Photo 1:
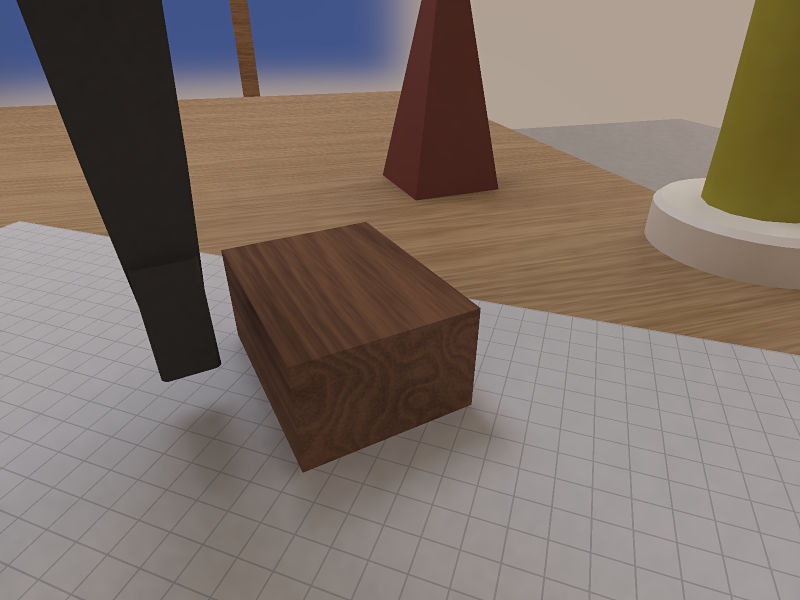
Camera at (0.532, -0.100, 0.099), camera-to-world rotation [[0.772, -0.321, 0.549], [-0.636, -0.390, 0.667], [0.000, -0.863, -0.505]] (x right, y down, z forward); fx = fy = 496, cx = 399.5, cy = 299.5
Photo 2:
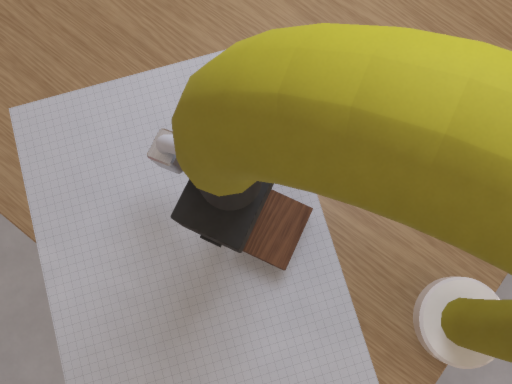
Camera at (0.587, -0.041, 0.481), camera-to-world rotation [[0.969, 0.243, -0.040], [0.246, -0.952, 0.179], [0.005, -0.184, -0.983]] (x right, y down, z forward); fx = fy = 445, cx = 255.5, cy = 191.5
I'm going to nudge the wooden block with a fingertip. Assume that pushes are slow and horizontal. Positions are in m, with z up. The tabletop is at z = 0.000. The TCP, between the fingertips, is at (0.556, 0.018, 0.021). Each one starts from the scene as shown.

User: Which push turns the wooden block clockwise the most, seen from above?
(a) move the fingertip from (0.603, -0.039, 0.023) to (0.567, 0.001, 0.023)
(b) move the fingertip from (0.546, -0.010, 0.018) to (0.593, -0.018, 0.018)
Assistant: (a)

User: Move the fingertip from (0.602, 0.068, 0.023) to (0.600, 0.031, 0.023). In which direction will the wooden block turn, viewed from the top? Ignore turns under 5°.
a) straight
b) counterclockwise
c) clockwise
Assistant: a

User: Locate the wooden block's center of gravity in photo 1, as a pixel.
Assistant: (340, 323)

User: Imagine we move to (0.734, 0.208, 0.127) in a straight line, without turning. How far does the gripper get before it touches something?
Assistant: About 0.022 m

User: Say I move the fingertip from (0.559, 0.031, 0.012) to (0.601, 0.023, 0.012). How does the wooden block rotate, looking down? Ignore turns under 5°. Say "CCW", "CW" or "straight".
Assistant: CW

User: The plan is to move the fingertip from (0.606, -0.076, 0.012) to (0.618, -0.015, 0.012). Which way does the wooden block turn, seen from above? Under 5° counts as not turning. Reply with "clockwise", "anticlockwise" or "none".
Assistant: anticlockwise

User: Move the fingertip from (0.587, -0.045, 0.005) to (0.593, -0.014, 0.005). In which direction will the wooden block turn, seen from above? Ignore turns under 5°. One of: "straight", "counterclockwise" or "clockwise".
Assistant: straight

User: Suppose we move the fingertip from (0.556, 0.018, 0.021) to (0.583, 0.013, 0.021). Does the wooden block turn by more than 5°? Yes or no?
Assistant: No

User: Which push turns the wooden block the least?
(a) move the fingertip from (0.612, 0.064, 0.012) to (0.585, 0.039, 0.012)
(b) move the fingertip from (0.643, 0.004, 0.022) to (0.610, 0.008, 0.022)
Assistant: (b)

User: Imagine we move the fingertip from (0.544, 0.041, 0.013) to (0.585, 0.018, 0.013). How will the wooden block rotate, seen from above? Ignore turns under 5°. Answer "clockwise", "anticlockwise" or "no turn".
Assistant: no turn

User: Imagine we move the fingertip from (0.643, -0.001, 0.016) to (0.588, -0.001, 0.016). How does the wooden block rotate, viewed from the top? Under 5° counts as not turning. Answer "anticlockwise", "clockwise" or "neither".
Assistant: clockwise

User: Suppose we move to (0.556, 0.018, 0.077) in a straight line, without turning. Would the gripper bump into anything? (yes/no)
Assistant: no

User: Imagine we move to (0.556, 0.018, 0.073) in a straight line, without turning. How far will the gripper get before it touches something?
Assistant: All the way

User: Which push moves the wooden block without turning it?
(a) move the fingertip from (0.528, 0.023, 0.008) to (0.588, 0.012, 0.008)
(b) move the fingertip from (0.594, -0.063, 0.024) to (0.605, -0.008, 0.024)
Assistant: (a)
